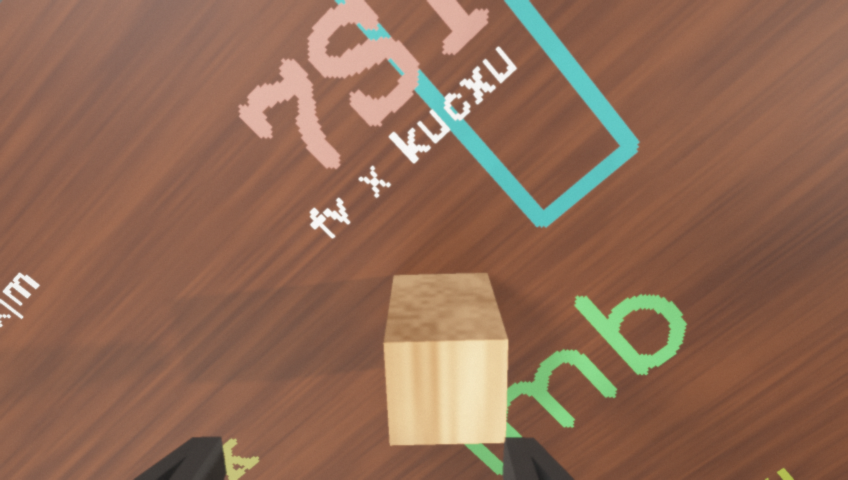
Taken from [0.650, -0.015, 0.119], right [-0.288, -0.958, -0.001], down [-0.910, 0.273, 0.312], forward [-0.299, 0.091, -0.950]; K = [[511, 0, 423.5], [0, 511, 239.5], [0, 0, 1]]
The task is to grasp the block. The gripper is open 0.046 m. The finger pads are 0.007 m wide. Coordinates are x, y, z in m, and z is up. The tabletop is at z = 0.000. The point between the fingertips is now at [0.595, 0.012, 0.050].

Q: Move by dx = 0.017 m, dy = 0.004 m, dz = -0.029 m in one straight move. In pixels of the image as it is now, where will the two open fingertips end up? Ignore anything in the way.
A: [223, 298] and [443, 298]

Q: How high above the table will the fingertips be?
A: 0.021 m

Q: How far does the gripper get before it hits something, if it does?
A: About 0.019 m

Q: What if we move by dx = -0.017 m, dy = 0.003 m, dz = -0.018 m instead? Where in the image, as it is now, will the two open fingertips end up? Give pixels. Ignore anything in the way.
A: [278, 460] and [497, 461]

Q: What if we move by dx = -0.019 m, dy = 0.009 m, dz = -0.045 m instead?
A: [285, 400] and [461, 400]

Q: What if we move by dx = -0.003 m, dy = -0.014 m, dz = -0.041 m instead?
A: [347, 329] and [538, 329]

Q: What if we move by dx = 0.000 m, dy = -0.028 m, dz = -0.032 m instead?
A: [395, 320] and [604, 321]

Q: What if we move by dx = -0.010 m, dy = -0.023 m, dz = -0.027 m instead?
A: [388, 379] and [600, 379]
